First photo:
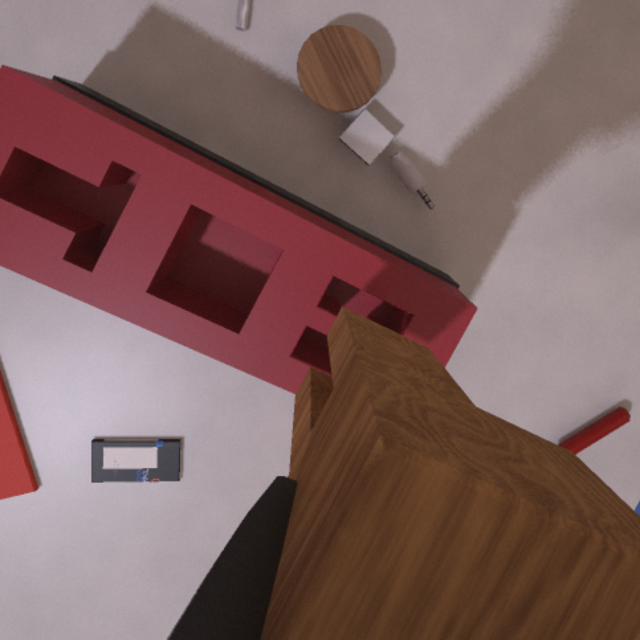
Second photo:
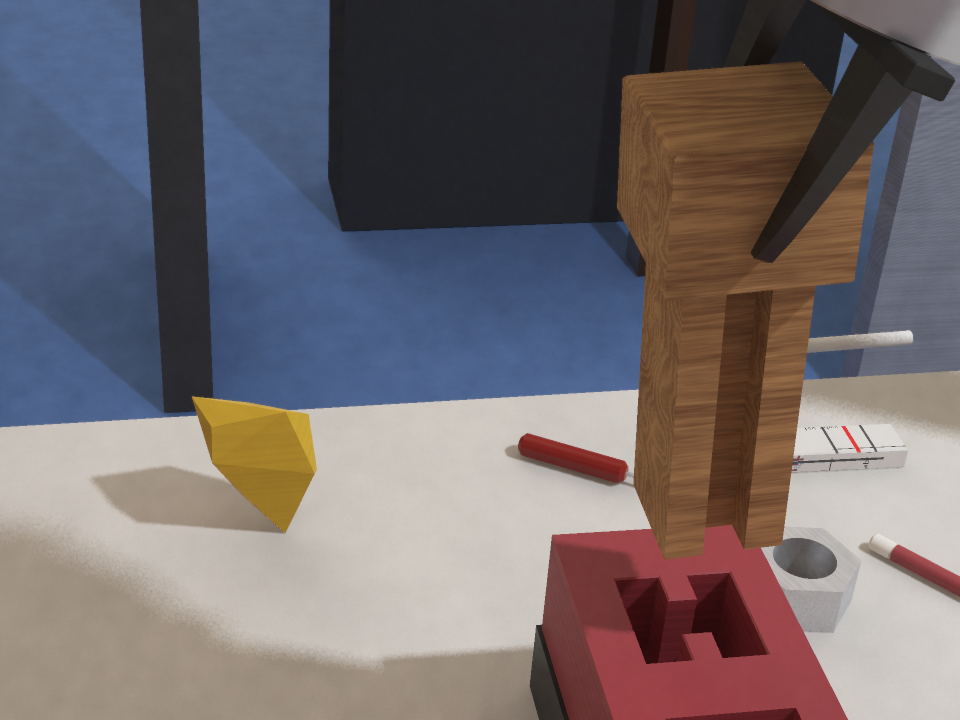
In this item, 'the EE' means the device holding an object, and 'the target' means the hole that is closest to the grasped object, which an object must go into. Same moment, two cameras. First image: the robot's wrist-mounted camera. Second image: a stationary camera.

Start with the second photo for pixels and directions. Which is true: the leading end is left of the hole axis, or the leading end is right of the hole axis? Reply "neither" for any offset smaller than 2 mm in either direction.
neither
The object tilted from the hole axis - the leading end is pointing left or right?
Right
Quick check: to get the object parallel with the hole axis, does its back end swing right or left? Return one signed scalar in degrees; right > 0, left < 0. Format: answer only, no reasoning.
4
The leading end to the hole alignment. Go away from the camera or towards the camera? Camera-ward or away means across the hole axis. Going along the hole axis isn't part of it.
Towards
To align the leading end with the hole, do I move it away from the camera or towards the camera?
Towards
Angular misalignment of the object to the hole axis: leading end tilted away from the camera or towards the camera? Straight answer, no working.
Away
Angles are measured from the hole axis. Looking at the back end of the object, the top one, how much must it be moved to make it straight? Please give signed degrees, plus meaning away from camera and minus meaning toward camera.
+3°
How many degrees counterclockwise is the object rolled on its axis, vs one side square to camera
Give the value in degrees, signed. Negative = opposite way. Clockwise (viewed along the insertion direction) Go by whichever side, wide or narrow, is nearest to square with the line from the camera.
20
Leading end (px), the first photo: (363, 371)
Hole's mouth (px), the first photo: (352, 335)
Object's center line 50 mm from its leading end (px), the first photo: (380, 427)
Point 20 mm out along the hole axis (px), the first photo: (355, 351)
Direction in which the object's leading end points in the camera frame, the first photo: [-0.18, -0.07, 0.98]
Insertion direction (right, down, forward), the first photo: [-0.16, -0.15, 0.98]
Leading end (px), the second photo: (705, 513)
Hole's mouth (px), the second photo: (689, 615)
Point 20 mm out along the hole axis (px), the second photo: (698, 566)
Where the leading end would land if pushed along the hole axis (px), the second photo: (688, 610)
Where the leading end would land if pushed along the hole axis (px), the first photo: (356, 338)
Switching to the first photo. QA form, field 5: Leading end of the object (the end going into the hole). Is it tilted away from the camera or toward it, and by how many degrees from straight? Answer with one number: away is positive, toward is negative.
4°
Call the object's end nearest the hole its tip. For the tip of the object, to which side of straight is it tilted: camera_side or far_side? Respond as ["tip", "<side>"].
["tip", "far_side"]
